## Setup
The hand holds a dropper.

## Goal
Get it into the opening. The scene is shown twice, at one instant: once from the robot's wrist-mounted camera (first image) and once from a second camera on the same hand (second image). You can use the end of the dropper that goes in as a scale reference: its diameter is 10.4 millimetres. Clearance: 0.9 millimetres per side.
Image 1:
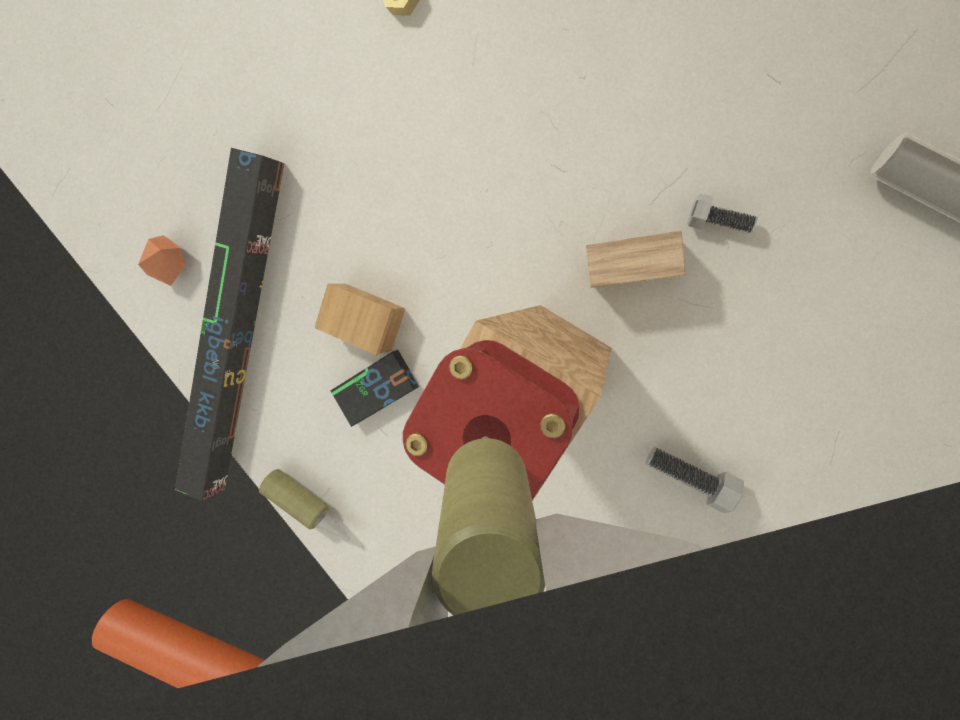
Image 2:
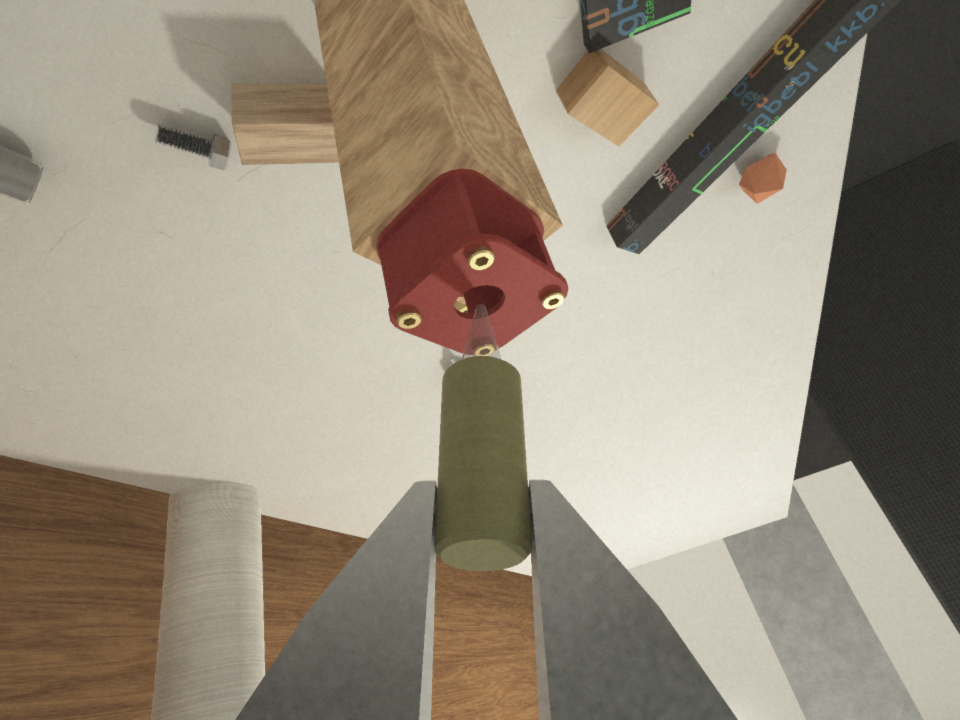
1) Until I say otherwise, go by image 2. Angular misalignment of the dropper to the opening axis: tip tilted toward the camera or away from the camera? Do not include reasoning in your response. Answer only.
away

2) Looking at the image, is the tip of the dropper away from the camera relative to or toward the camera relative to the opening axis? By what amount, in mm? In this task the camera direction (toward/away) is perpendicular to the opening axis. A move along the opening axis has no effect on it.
0.0 mm

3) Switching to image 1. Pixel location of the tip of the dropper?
(485, 440)

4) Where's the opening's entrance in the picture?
(486, 439)

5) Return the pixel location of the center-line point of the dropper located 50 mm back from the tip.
(488, 551)

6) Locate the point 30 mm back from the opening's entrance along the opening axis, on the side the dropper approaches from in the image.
(448, 481)

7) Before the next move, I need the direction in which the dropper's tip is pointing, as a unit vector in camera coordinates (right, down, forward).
[0.00, -0.20, 0.98]

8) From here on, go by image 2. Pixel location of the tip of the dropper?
(481, 307)

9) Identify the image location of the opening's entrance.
(479, 302)

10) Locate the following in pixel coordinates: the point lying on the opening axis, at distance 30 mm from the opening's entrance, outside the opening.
(513, 416)

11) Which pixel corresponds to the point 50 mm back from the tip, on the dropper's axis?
(482, 513)

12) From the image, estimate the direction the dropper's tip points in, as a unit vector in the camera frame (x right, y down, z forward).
[-0.01, -0.77, 0.64]

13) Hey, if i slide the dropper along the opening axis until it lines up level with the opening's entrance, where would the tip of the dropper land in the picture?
(479, 302)

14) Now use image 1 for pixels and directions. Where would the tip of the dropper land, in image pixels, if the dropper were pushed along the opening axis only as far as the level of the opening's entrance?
(486, 439)
